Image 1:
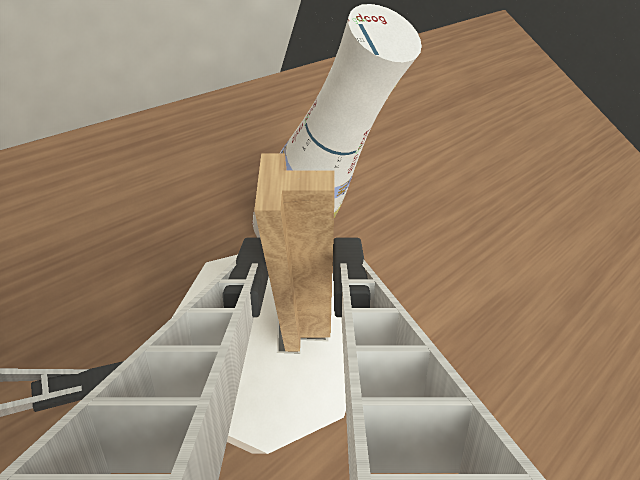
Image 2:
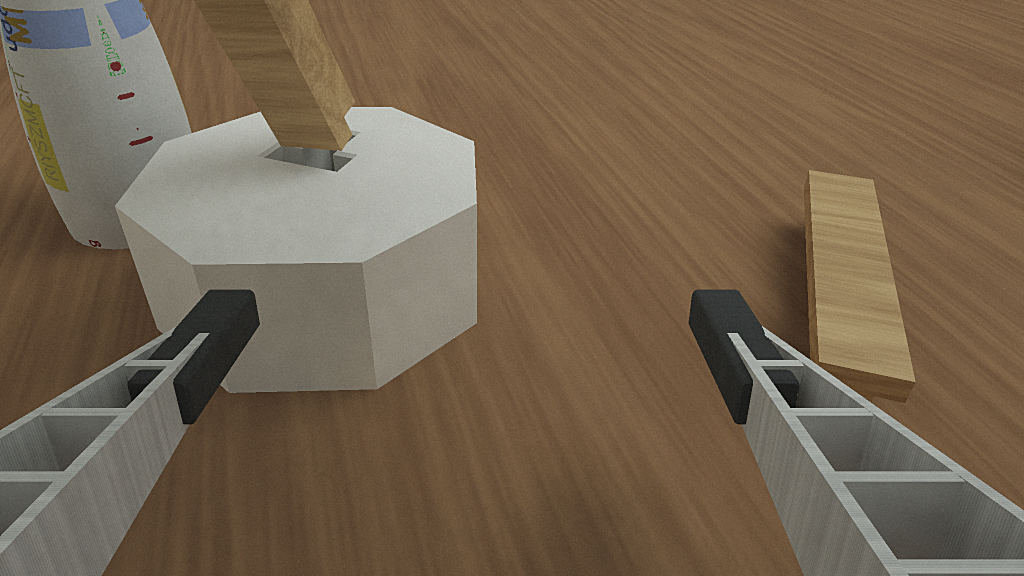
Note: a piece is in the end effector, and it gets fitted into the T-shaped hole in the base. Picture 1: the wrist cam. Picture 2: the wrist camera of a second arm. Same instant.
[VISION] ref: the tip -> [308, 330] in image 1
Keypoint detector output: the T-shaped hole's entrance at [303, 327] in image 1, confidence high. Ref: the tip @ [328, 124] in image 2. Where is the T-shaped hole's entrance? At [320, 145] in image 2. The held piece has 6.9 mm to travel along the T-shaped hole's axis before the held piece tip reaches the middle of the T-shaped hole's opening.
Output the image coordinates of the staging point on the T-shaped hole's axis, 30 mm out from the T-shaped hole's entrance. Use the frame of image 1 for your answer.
[322, 310]
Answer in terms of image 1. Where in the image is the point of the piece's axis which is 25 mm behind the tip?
[306, 307]
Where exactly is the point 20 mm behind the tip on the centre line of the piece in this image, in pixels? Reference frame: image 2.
[297, 64]
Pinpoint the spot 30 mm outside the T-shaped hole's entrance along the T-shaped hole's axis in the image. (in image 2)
[305, 42]
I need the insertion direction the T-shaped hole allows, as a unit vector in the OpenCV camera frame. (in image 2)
[-0.03, 0.81, 0.59]
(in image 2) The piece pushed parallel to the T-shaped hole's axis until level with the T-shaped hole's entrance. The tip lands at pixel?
[331, 146]
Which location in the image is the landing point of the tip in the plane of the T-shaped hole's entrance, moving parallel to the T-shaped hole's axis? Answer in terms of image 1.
[304, 333]
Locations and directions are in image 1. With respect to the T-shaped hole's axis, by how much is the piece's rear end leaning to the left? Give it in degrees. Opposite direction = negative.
18
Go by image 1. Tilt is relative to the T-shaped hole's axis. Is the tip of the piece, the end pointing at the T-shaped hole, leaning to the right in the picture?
Yes
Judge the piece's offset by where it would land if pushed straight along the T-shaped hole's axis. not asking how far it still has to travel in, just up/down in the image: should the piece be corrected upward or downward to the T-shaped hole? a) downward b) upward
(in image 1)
b
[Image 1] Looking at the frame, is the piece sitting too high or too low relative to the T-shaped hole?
Too low
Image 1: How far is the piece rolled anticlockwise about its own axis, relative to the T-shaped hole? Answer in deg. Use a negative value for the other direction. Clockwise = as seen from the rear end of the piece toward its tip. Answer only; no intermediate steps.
-2
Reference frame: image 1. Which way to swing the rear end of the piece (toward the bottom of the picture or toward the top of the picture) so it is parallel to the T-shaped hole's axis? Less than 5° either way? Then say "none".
down
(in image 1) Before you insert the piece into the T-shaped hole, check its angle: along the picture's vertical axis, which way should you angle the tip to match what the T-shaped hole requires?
Up
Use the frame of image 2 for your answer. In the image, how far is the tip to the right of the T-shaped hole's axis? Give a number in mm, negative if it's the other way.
2.9
